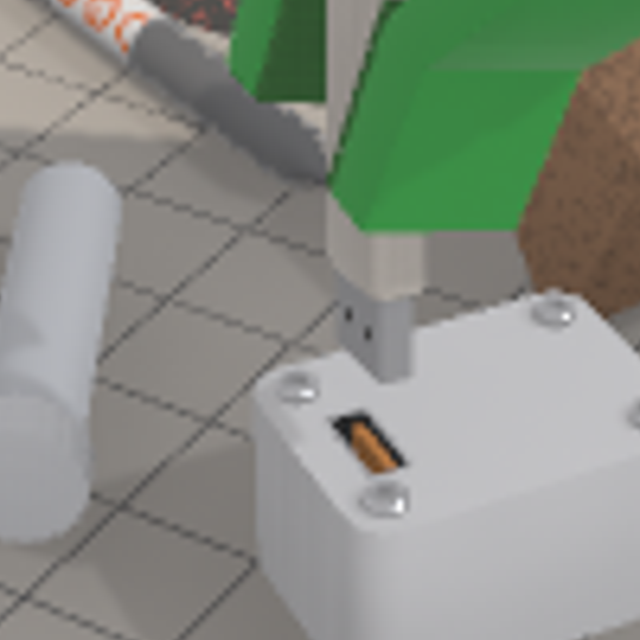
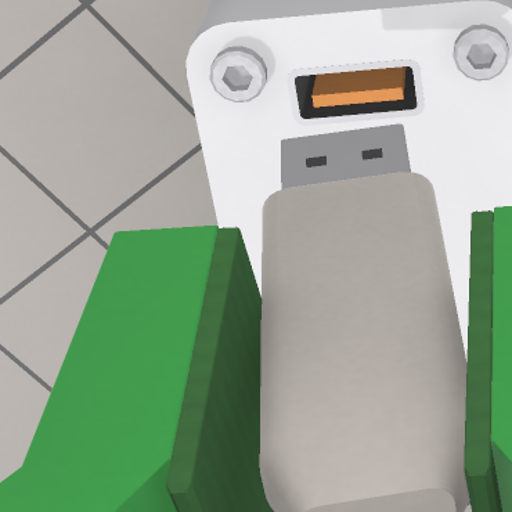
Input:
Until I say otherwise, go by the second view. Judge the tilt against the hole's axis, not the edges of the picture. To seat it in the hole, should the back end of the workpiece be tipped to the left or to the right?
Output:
left
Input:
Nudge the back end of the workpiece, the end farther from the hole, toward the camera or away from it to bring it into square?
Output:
Toward the camera
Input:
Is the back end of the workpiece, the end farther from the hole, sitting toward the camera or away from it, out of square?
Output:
Away from it
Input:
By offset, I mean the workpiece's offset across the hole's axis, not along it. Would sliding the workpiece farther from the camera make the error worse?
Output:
Yes
